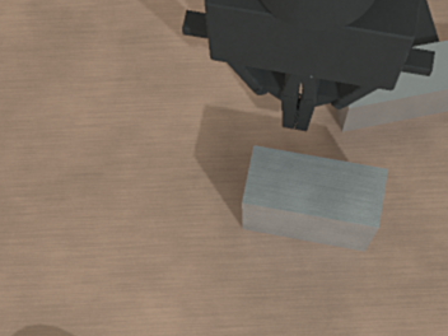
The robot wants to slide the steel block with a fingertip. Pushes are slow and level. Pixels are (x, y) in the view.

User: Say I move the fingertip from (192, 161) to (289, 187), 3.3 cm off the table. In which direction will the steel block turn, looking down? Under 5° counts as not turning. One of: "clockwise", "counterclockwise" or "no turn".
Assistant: no turn

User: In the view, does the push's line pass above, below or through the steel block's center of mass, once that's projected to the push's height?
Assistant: Through it

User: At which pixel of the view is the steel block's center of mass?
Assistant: (311, 200)

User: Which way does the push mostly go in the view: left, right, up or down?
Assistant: right
